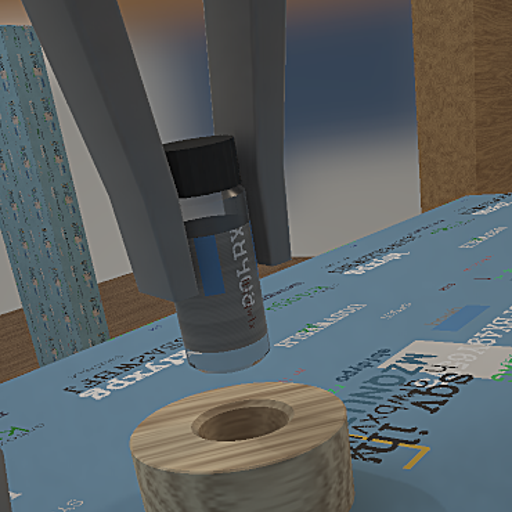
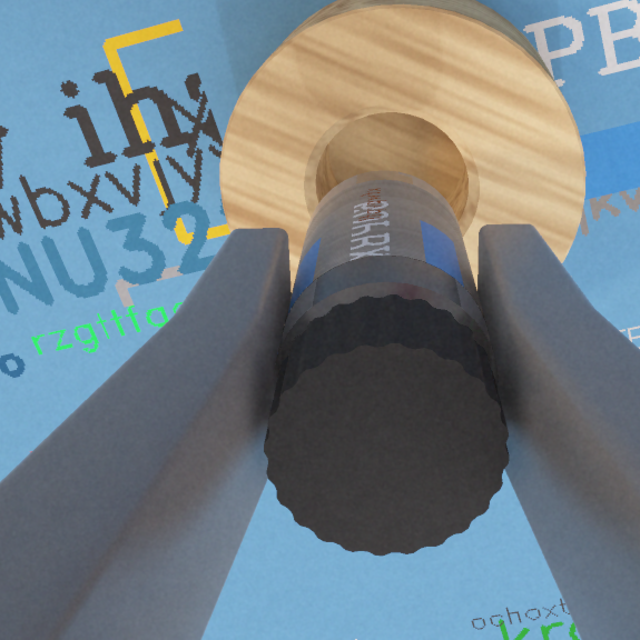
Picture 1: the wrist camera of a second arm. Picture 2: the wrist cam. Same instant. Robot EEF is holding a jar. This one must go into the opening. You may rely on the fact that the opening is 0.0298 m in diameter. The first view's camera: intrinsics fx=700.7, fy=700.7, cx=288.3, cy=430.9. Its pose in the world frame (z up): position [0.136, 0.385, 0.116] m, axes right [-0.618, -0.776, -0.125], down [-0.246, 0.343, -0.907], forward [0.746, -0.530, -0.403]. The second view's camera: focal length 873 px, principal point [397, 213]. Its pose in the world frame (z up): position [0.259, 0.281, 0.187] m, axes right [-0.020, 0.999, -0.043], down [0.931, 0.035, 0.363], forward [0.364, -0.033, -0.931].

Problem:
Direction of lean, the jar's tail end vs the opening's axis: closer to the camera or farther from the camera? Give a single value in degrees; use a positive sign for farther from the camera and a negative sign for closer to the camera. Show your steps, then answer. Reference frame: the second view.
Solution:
Leading end at [383, 241]
50 mm back along its center line: [386, 386]
If it were straight, that would be at [359, 407]
The difference has a component of 23.9 px closer to the camera
At about 7.25 px/mm, that's 23.9 / 7.25 = 3.3 mm
Its tail end leans asin(3.3 / 50) = 4° that way, so its leading end points farther from the camera
So: -4

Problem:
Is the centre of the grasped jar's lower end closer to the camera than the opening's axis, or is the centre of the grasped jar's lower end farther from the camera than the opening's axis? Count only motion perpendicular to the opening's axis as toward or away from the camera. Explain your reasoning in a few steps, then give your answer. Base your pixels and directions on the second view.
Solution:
The second view: leading end at [383, 241], opening at [391, 190]
The first view: leading end at [230, 358], opening at [242, 418]
Let g be the gap along the axis, d the offset away from the second view's camera, and s the offset to the right in the second view
s ≈ 0.0 mm
In the second view it looks 8.9 mm out along the axis: 0.34 g + 0.94 d = 8.9
In the first view it looks 19.4 mm out along the axis: 0.93 g + 0.34 d - 0.16 s = 19.4
Solving: g = 20.1 mm, d = 2.2 mm
So: Farther

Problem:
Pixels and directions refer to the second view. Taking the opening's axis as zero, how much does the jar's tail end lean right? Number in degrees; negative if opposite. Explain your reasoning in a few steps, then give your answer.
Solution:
Leading end at [383, 241]
50 mm back along its center line: [386, 386]
If it were straight, that would be at [359, 407]
The difference has a component of 23.4 px right
At about 8.51 px/mm, that's 23.4 / 8.51 = 2.7 mm
Its tail end leans asin(2.7 / 50) = 3° that way, so its leading end points left
So: 3
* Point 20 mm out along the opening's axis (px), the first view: [233, 360]
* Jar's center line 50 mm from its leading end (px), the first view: [198, 195]
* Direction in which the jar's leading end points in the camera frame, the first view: [0.14, 0.87, 0.48]
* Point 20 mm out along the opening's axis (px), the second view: [385, 229]
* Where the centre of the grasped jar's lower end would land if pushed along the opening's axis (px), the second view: [389, 200]
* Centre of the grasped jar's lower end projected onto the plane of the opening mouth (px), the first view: [239, 417]

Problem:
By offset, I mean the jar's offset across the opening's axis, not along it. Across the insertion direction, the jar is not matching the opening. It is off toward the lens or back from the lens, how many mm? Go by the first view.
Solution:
Back from the lens, 2.0 mm.
